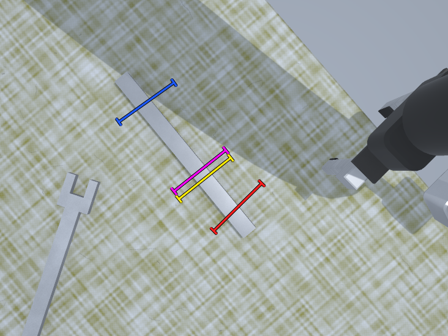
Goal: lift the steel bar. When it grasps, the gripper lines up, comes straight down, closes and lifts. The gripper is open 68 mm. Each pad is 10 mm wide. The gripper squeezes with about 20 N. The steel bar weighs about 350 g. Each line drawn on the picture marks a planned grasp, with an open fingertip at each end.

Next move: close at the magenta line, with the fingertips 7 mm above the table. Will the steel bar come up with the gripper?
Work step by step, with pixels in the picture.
Open fingertips: [173, 191] and [225, 150]
Way in: clear.
The fingers overlap it by 6 mm from their tips.
Width at the pads: 16 mm
Once gripped, the pads press on it head-on.
Weight: about 350 g
Center of mass: [185, 154], 22 mm horizontally from the middle of where it's gripped
The pads can hold that.
Answer: Yes.
